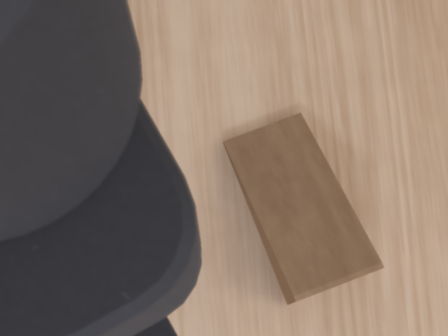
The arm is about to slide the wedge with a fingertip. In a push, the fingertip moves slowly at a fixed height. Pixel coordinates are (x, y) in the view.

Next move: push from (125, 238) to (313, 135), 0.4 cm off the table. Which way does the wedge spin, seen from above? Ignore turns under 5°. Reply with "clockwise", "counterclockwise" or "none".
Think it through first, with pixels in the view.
In the view, it goes mostly right.
The center of mass is at (305, 225).
The push's line passes above the center of mass.
Pushing right, above the center of mass, turns it clockwise.
Answer: clockwise
